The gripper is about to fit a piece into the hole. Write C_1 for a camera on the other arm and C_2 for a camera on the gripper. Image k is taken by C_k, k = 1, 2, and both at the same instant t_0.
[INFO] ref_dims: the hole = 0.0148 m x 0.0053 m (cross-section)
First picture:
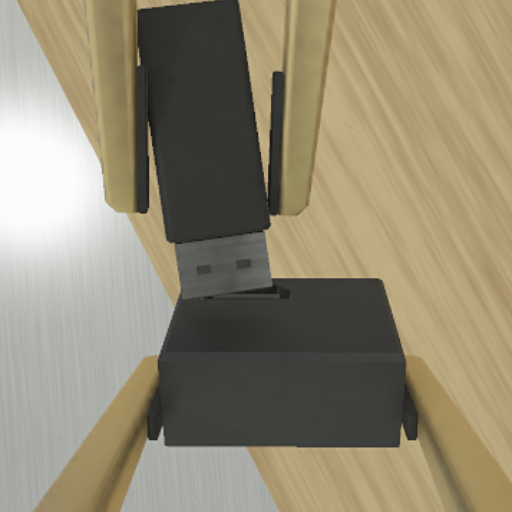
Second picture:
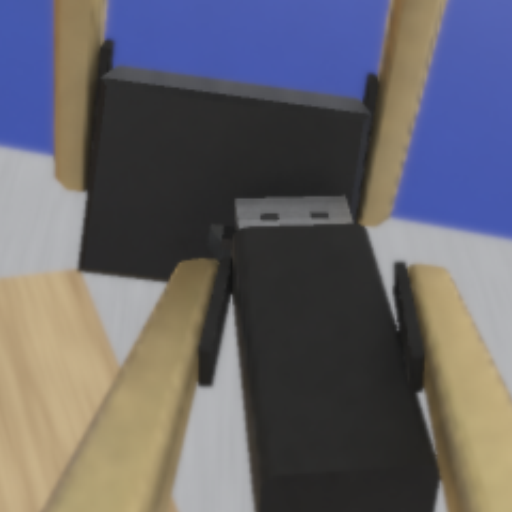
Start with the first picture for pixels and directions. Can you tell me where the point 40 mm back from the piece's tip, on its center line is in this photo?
[191, 39]
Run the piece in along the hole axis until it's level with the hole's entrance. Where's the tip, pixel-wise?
[228, 310]
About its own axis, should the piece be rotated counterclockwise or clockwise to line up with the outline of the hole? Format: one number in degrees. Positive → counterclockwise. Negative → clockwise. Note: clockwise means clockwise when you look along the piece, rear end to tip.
-7
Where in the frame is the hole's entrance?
[246, 291]
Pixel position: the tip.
[227, 292]
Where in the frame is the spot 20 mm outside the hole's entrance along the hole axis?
[243, 178]
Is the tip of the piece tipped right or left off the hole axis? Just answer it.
right
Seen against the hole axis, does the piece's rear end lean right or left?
left
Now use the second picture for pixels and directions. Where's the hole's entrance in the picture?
[263, 250]
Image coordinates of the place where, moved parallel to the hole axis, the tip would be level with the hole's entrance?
[288, 204]
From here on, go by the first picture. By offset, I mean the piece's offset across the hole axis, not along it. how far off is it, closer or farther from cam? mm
closer, 6.3 mm
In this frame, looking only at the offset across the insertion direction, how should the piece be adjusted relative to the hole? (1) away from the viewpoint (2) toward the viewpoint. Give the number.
1
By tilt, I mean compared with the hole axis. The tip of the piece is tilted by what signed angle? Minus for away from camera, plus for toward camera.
+21°
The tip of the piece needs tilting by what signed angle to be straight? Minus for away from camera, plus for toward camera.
-21°
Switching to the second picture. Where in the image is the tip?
[289, 210]
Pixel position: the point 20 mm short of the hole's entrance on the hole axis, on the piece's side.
[264, 303]
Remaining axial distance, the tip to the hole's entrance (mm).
3.2 mm
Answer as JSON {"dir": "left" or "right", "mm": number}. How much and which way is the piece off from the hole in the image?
{"dir": "right", "mm": 3.7}
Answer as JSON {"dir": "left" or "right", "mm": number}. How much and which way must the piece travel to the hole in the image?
{"dir": "left", "mm": 3.7}
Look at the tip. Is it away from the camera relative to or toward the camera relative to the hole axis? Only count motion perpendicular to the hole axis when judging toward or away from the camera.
toward
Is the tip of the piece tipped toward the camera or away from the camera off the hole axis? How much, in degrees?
toward, 22°
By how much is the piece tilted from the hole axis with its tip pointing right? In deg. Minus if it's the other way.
-4
